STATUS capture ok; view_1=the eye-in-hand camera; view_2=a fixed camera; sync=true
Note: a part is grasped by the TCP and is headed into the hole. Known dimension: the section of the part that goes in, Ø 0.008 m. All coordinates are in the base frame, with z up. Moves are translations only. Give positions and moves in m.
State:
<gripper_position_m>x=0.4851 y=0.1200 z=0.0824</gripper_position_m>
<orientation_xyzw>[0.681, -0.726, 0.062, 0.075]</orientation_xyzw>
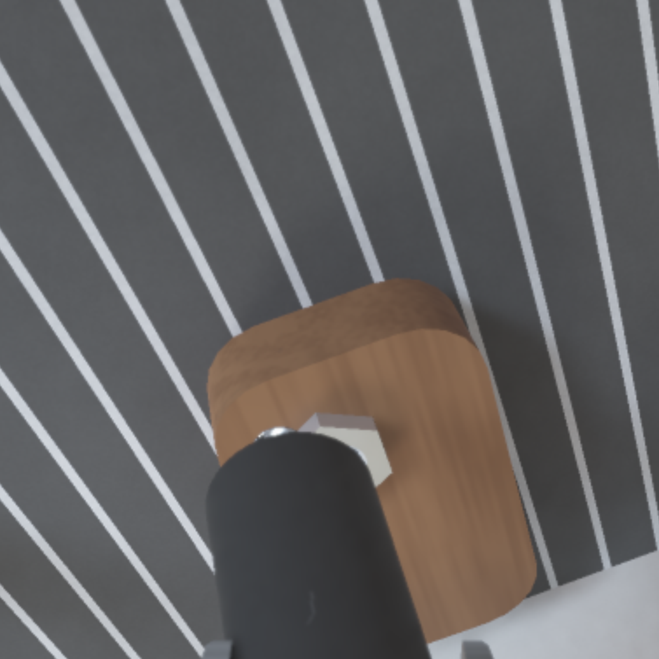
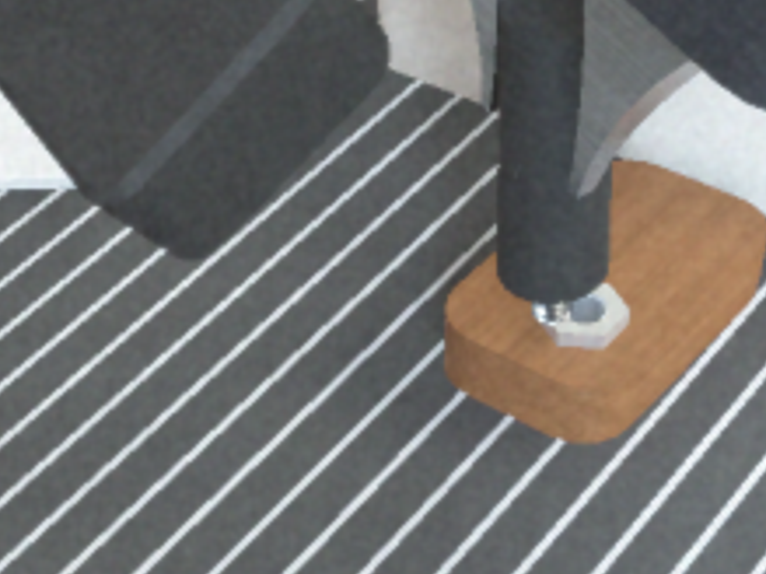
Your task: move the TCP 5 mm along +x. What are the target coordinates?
x=0.4901 y=0.1200 z=0.0824
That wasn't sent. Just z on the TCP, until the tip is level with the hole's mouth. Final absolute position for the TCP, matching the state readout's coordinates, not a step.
x=0.4851 y=0.1200 z=0.0655
